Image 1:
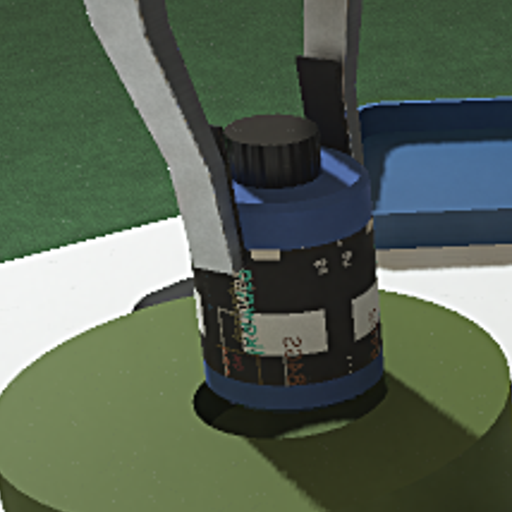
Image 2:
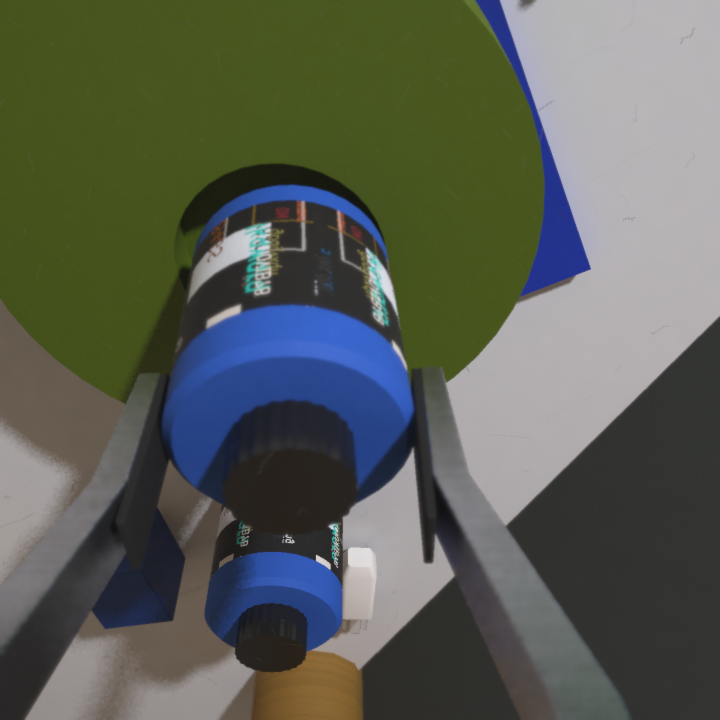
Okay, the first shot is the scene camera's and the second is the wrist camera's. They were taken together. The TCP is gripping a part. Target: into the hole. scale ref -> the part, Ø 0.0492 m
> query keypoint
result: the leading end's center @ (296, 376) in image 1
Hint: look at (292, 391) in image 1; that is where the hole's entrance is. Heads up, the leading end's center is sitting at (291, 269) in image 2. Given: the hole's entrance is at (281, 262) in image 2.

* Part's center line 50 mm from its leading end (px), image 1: (279, 210)
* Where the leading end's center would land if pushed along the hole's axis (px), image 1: (297, 386)
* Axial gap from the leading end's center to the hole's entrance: 3 mm
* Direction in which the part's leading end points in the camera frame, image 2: [-0.07, -0.65, 0.76]
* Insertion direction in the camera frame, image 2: [-0.01, -0.63, 0.78]
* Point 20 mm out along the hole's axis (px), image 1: (281, 328)
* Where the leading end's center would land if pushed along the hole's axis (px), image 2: (292, 262)
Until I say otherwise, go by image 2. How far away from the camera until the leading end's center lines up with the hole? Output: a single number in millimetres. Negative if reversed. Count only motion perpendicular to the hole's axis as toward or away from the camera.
+1
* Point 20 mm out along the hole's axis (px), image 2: (275, 307)
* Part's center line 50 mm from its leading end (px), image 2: (291, 406)
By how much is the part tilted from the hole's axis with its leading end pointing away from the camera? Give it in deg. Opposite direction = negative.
-1
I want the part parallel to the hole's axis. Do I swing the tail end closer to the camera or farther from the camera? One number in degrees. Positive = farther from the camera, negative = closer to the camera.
-1
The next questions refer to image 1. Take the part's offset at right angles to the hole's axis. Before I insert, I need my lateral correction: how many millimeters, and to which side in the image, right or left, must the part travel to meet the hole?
2 mm, left
